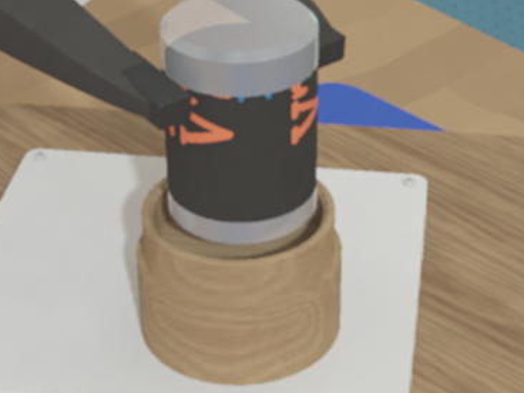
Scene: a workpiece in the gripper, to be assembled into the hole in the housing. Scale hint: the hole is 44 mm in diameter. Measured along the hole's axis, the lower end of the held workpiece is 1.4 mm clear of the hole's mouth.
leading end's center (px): [242, 207]
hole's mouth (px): [238, 207]
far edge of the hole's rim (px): [237, 161]
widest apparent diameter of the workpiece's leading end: 132 px
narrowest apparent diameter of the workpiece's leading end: 73 px
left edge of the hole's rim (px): [153, 209]
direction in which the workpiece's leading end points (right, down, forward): [-0.01, 0.86, 0.51]
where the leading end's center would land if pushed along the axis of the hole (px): [242, 211]
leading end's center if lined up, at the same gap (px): [238, 202]
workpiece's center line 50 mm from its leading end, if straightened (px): [239, 32]

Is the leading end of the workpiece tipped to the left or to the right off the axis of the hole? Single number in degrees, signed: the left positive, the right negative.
0

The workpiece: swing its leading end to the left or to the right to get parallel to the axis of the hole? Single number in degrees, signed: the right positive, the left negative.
0

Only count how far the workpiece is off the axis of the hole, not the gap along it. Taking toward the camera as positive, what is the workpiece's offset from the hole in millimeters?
2.2 mm

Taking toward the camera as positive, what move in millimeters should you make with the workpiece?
-2.2 mm
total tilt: 0°
